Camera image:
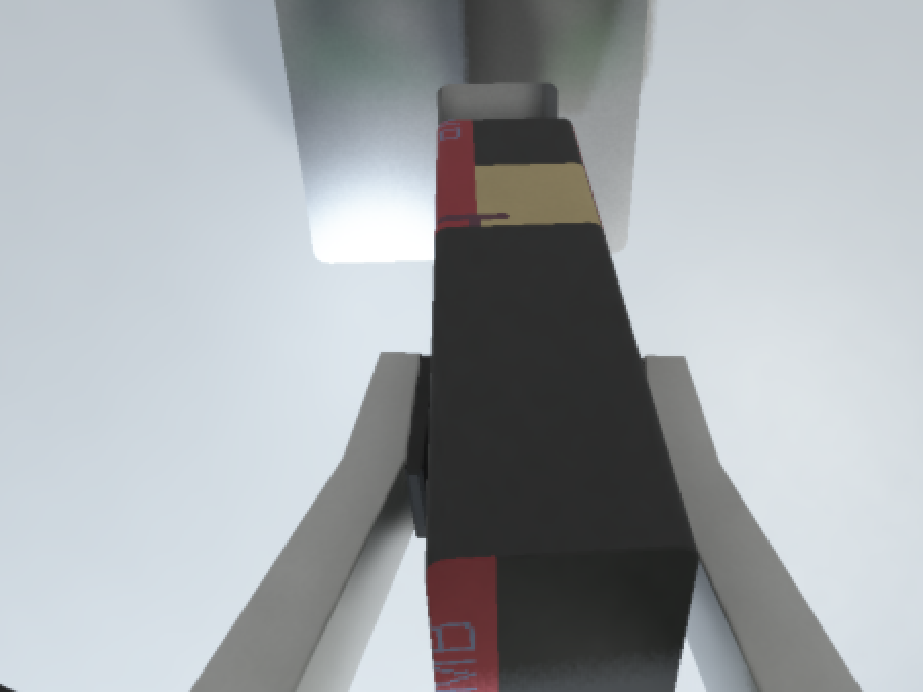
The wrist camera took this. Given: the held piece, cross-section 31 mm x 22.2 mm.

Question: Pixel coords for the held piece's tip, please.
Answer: [506, 202]
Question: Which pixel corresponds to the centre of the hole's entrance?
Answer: [498, 159]
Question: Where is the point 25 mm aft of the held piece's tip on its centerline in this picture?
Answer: [515, 284]
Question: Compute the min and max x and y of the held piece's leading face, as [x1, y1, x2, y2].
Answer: [436, 116, 573, 278]
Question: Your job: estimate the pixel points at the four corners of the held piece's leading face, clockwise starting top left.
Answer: [436, 119], [573, 116], [567, 274], [445, 278]
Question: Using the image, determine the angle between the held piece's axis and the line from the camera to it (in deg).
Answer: 29
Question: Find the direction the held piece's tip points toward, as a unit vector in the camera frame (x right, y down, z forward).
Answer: [-0.08, -0.55, 0.83]
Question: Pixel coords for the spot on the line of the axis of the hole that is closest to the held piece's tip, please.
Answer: [504, 220]
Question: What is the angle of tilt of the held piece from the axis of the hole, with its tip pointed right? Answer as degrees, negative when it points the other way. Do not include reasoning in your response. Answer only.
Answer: 0
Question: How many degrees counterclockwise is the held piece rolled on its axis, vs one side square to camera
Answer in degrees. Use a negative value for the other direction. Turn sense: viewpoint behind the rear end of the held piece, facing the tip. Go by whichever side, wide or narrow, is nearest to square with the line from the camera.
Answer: -5
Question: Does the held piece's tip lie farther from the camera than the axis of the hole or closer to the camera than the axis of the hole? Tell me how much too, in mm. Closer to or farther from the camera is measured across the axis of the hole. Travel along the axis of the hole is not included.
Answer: 3.7 mm closer
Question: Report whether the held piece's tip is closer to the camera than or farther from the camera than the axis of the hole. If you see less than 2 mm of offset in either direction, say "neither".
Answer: Closer
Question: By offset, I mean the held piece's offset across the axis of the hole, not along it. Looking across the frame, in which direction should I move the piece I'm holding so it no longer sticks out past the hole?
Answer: To the left.
